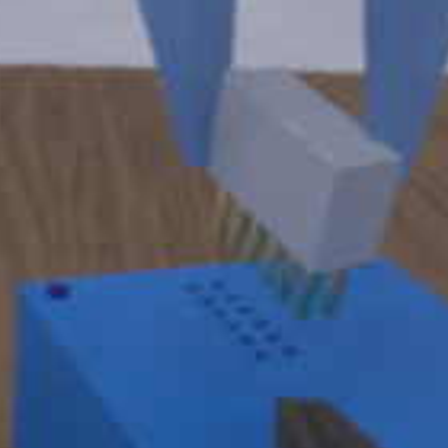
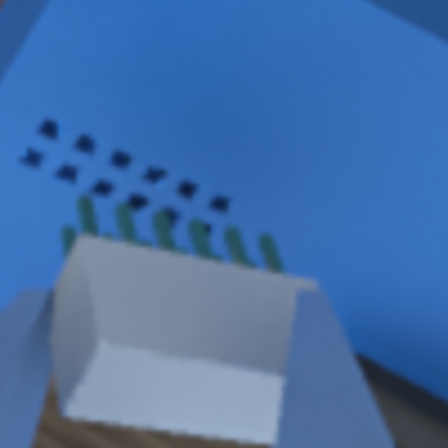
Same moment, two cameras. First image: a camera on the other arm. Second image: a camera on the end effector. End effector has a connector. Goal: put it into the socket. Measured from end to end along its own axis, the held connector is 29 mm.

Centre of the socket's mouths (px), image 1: [239, 317]
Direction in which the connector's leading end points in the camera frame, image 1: [-0.09, 0.86, 0.50]
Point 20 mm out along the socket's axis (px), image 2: [124, 275]
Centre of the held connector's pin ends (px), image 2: [169, 234]
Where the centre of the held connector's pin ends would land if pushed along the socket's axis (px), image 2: [169, 186]

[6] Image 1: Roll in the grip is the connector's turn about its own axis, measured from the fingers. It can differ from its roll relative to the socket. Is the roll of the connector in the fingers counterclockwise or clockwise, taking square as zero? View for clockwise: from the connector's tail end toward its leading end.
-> Clockwise

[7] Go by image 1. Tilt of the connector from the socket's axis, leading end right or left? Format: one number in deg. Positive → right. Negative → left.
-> -5.8

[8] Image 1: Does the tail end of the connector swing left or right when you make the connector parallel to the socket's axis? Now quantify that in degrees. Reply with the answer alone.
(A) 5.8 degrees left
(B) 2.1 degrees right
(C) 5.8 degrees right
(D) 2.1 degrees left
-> A
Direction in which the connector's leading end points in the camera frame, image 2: [-0.29, -0.54, 0.79]
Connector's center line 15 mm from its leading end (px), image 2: [189, 314]
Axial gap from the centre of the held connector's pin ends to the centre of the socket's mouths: 10.7 mm
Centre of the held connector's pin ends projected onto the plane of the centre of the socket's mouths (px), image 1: [264, 330]
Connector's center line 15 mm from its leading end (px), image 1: [290, 192]

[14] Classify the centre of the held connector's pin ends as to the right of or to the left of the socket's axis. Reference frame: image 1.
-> Right

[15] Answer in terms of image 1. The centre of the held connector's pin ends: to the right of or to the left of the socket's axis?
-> Right
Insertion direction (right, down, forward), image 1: [-0.03, 0.93, 0.35]
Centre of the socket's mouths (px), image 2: [128, 182]
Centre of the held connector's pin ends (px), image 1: [270, 271]

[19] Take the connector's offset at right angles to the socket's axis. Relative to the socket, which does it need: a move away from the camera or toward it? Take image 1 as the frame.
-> away

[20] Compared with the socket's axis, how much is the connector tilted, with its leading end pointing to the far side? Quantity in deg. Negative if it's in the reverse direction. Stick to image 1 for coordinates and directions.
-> +8.5

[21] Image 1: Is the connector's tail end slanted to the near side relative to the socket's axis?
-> Yes

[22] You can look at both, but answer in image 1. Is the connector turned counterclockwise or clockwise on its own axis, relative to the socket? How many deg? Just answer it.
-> 5.7 degrees counterclockwise

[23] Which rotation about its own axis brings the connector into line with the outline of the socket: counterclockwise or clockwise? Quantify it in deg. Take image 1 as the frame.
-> 5.7 degrees clockwise

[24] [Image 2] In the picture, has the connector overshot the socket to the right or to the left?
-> It has overshot to the right.

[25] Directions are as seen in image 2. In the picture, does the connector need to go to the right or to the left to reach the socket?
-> It needs to go to the left.
